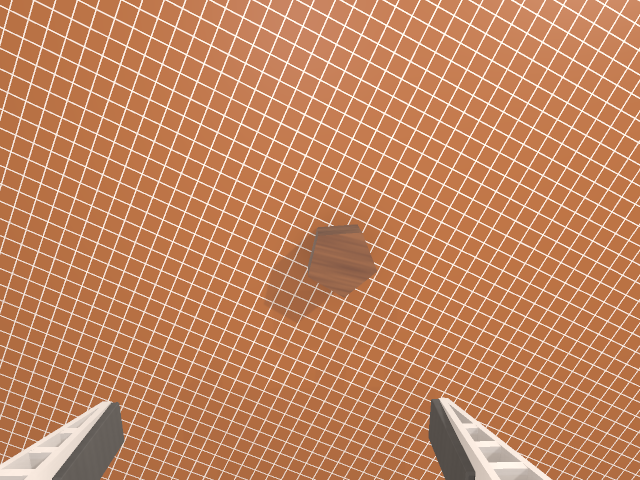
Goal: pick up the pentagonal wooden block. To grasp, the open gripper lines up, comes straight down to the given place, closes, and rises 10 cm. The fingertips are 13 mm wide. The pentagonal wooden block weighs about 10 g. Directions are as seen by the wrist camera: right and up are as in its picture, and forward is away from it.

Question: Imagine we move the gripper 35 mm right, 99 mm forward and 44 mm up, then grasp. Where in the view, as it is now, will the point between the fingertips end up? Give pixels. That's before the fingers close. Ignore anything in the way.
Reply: (361, 253)

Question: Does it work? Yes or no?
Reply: Yes
